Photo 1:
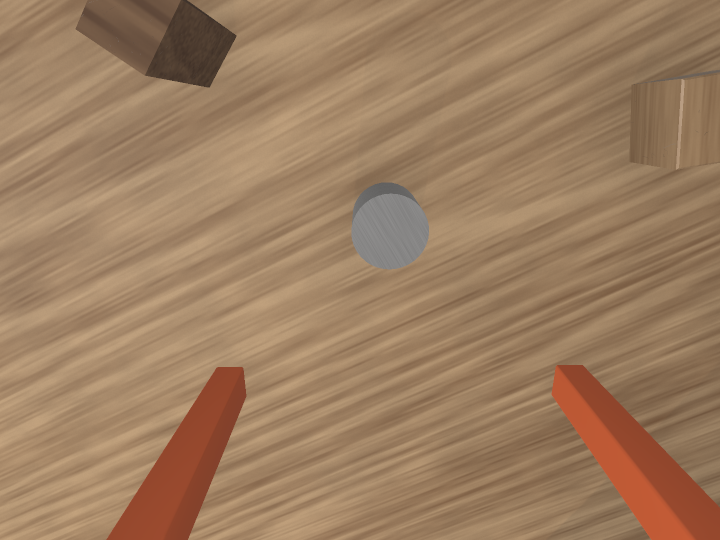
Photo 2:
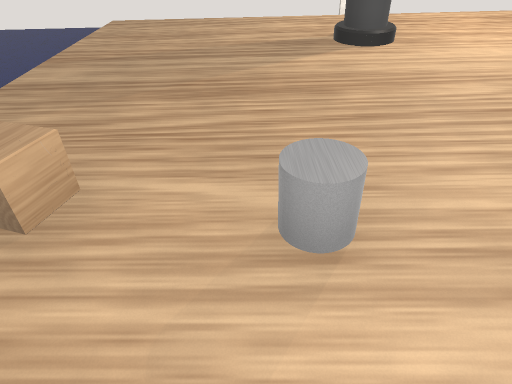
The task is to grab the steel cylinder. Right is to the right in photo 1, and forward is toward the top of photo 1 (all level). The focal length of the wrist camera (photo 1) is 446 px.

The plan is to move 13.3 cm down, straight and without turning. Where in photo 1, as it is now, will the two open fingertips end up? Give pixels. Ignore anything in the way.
(303, 247) and (455, 245)

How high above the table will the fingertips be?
5.0 cm

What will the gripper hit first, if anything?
Nothing
